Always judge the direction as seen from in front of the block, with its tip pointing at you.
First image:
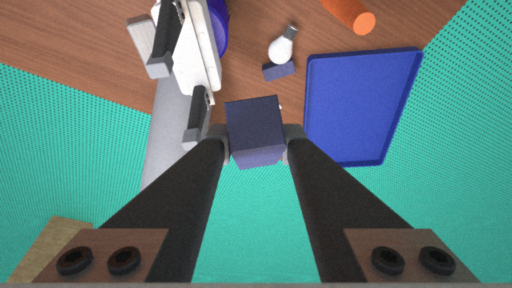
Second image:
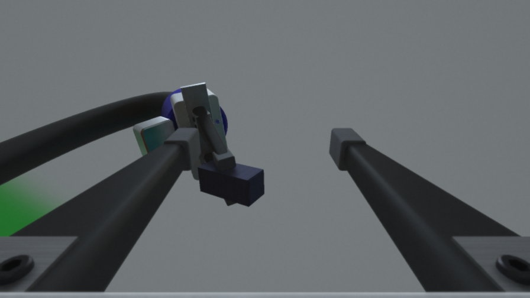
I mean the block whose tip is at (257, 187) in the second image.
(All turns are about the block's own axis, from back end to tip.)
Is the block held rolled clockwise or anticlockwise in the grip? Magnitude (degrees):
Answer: 9 deg clockwise
